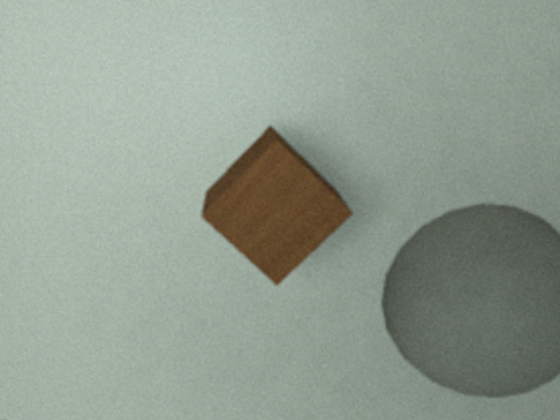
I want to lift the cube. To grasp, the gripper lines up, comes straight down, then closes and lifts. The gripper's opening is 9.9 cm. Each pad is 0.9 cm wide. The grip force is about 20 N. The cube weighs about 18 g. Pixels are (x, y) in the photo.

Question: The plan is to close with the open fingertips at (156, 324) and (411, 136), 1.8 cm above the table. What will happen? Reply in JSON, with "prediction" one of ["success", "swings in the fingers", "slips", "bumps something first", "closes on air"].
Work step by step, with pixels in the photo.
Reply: Way in: clear.
The fingers overlap it by 1.3 cm from their tips.
Width at the pads: 3.0 cm
Once gripped, the pads press on it head-on.
Weight: about 18 g
Center of mass: (273, 201), 0.9 cm horizontally from the middle of where it's gripped
The pads can hold that.
Answer: {"prediction": "success"}
